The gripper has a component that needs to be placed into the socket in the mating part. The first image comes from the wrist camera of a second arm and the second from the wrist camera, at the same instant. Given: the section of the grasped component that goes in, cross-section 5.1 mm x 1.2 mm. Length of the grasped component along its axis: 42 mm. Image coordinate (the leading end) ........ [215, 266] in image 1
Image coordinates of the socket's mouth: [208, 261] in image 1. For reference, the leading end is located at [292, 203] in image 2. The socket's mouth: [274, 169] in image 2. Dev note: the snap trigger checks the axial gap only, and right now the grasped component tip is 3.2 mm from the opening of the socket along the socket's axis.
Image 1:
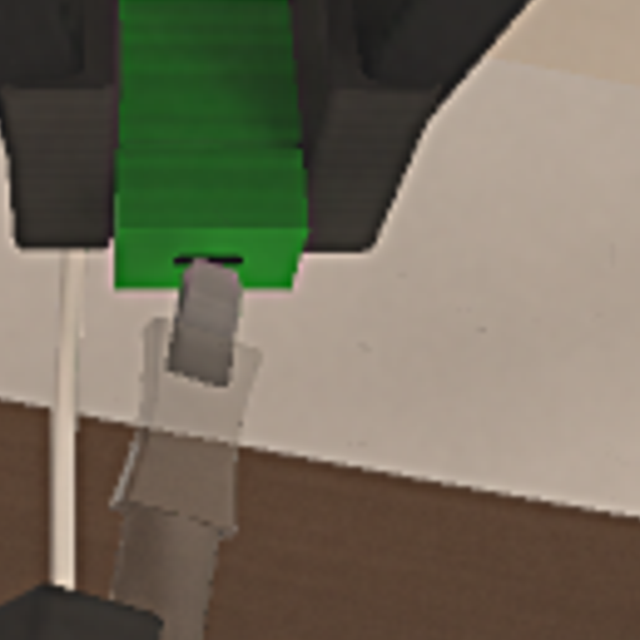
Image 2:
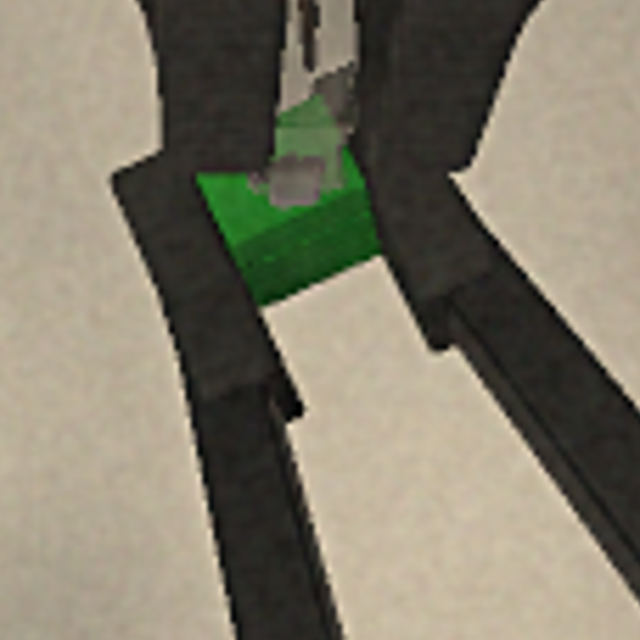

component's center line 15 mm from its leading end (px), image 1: [185, 445]
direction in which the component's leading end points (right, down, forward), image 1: [0.18, -0.87, 0.45]
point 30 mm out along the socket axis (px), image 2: [229, 45]
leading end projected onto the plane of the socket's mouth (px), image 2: [296, 213]
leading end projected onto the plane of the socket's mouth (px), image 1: [213, 230]
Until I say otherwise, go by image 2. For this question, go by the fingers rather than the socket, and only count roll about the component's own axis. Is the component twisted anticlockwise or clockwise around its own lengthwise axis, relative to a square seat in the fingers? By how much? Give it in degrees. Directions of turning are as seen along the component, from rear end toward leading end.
Hard to tell from this view: somewhere between 5° clockwise and 24° anticlockwise. I'd look again from closer, or from another side.
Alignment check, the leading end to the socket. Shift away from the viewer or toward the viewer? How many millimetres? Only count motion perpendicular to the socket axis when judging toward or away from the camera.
5.3 mm away
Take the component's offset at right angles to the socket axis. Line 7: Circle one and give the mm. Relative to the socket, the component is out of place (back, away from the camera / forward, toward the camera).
Forward, toward the camera, 5.3 mm
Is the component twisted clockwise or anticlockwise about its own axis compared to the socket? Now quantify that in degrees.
Unclear from this view: probably between 36° clockwise and 7° clockwise. A closer look or another angle would help.
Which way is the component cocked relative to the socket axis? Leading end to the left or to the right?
left
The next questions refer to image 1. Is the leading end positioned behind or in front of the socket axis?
in front
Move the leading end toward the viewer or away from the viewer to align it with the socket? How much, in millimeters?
5.3 mm away
